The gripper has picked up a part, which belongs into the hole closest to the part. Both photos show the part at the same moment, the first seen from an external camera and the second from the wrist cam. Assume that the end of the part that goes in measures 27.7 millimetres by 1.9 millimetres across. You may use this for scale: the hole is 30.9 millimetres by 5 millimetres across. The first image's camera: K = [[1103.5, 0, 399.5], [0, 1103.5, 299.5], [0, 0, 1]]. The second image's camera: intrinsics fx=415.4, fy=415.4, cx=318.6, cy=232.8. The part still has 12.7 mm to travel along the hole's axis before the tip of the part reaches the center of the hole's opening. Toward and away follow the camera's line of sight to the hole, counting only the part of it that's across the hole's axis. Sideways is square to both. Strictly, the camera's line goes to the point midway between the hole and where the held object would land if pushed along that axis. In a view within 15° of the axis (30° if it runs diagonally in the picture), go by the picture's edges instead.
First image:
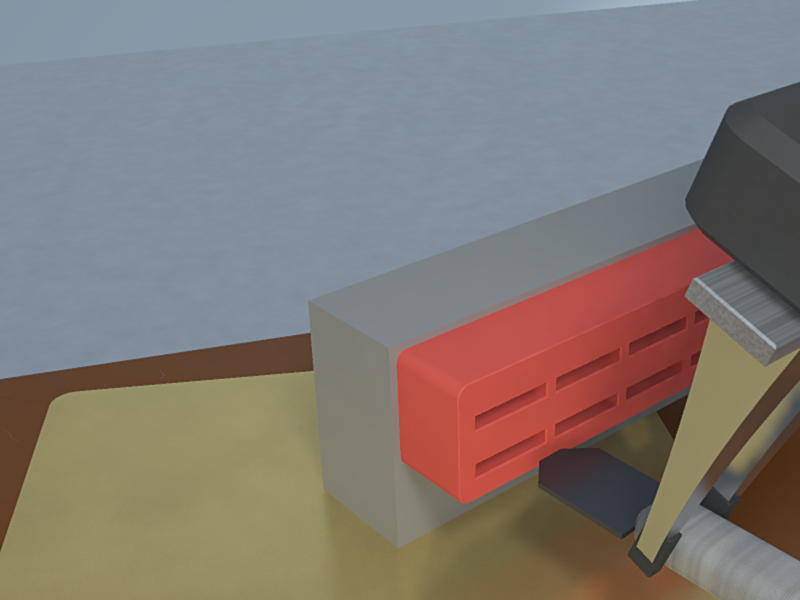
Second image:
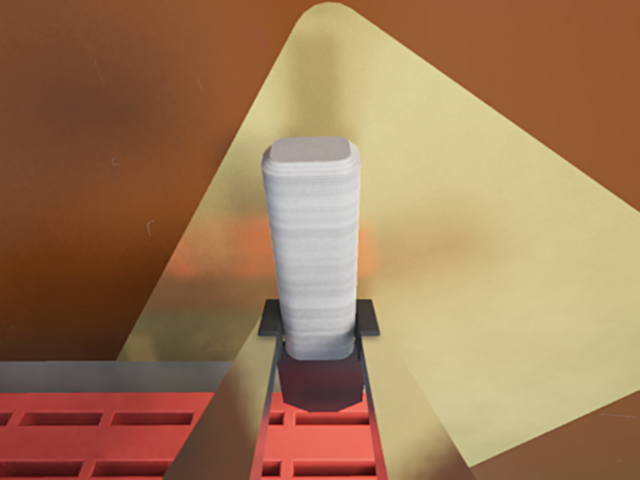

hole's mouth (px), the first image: [512, 453]
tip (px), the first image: [550, 455]
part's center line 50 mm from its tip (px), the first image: [677, 531]
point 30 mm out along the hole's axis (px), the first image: [579, 495]
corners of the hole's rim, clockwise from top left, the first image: [476, 465], [546, 430], [545, 442], [477, 478]
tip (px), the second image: [323, 411]
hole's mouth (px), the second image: [334, 417]
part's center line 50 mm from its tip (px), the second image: [319, 323]
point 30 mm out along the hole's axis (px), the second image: [336, 376]
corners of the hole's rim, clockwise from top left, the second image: [295, 411], [374, 411], [375, 424], [294, 424]
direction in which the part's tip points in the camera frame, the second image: [0.03, 0.77, 0.63]
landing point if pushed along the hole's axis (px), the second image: [323, 427]
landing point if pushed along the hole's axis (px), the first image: [522, 439]
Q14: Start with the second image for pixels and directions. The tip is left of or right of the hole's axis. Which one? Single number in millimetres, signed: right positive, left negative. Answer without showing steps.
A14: -4
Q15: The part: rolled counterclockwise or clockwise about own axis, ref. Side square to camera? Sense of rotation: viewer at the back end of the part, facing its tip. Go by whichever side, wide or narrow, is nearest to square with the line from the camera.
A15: clockwise
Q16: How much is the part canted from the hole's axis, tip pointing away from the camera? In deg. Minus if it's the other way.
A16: -1.4
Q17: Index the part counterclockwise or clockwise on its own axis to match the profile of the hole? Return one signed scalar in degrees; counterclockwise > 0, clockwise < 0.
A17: 0.0
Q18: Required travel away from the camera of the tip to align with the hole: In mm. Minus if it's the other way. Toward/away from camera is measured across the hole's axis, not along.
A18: +4
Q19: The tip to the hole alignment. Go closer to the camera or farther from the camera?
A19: farther
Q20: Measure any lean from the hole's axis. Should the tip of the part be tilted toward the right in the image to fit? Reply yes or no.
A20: no
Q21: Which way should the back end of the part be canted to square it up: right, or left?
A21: It should be canted right.
